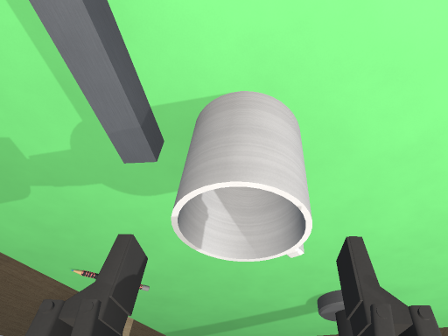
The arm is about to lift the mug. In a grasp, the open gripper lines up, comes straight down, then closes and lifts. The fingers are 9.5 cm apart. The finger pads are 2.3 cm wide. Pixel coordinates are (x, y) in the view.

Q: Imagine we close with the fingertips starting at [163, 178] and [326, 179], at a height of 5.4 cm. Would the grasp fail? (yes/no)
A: no
